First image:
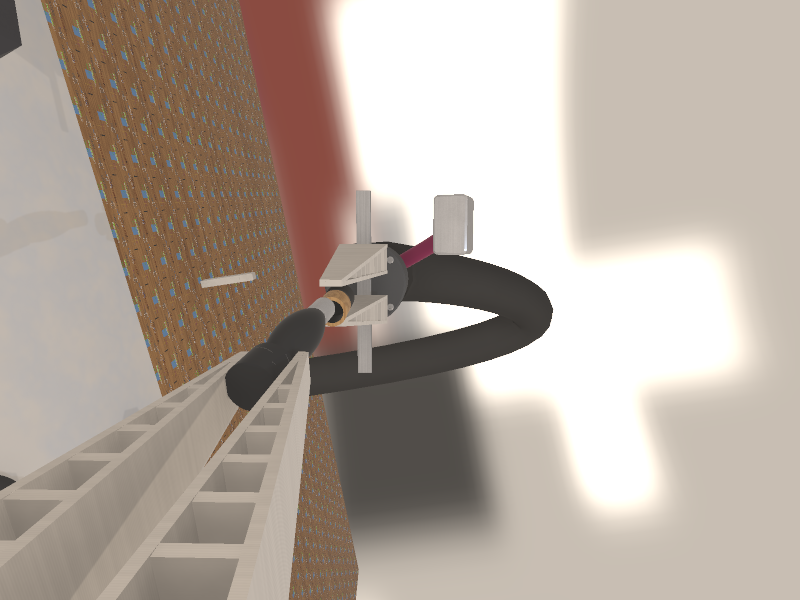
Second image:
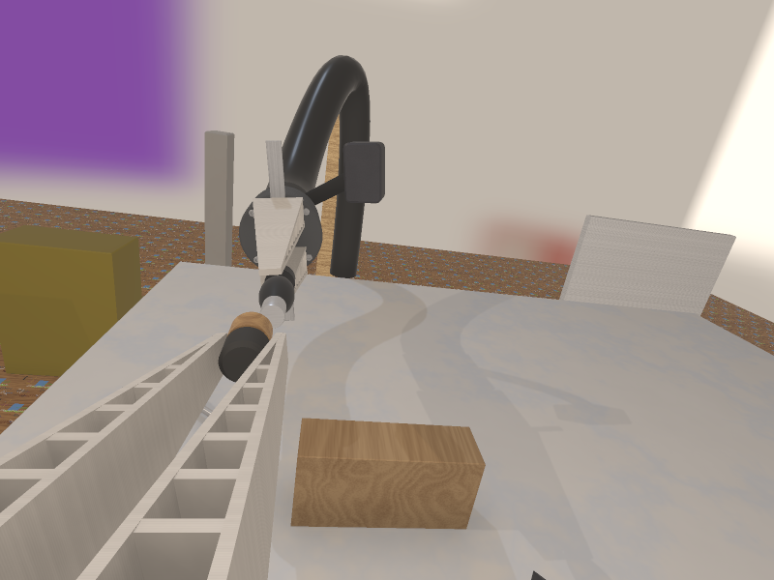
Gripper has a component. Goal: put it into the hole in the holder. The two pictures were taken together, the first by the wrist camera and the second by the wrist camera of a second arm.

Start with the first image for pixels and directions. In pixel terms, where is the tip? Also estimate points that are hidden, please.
x=324, y=307

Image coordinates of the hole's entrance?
x=331, y=311

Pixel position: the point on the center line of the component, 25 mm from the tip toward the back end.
x=304, y=329

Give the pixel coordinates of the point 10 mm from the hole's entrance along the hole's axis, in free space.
x=326, y=319

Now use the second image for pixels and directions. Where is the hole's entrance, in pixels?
x=251, y=330

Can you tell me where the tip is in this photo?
x=272, y=316

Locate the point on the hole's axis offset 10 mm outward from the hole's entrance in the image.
x=254, y=319

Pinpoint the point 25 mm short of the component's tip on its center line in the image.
x=276, y=299

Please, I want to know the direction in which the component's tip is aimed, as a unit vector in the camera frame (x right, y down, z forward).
[0.19, 0.24, -0.95]

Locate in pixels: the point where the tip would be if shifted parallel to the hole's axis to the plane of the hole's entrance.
x=269, y=329

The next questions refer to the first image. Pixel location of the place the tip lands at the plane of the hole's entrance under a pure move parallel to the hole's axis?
x=330, y=299

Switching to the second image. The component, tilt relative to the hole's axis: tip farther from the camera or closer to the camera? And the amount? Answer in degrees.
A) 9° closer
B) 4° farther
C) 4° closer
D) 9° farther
C

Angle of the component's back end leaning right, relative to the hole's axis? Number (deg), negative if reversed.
1

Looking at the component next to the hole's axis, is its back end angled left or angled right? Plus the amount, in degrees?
1° right
